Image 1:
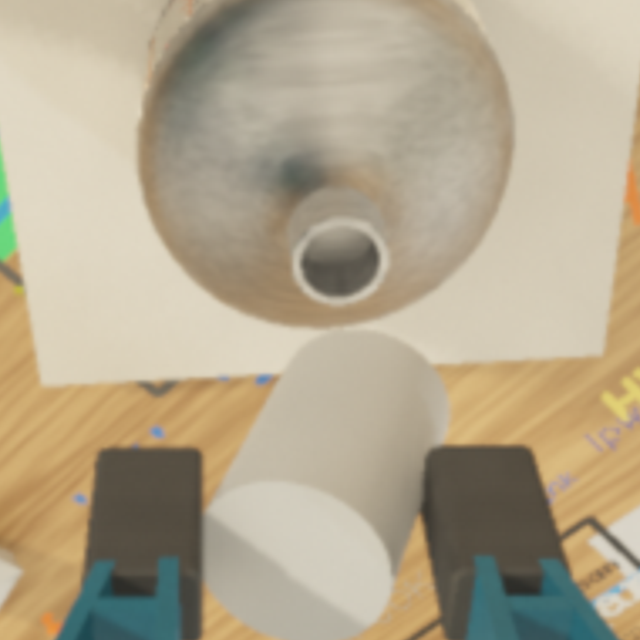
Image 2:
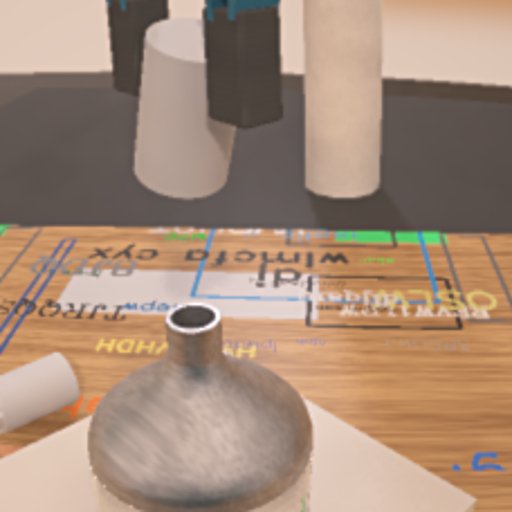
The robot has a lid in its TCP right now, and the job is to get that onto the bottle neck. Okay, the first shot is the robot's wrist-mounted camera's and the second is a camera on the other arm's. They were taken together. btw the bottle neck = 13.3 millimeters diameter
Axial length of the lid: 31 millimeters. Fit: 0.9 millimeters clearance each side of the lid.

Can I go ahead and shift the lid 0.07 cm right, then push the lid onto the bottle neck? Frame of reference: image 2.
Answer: Not yet. Tilt the lid's back end 9.2° left and 15.6° farther from the camera, pivoting on its leading end. Then make that move, and guide it straight on.
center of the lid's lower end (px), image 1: (363, 404)
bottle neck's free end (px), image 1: (340, 262)
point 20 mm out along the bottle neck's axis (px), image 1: (351, 338)
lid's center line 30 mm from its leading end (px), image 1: (293, 560)
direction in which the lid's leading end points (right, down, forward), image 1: [0.32, -0.58, 0.75]
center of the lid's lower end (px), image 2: (180, 171)
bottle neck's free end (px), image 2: (193, 316)
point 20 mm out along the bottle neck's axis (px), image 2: (188, 239)
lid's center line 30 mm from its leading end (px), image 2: (197, 43)
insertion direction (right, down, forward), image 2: [0.07, 0.90, 0.43]
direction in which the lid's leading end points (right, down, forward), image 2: [-0.10, 0.75, 0.66]
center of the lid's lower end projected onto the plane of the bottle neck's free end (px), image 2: (190, 318)
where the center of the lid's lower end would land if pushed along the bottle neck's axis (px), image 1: (340, 257)
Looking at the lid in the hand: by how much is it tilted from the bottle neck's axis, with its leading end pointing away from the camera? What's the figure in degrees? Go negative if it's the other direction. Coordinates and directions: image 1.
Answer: 4.5
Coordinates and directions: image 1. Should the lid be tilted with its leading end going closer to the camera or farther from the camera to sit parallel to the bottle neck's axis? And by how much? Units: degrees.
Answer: closer, 4.5°
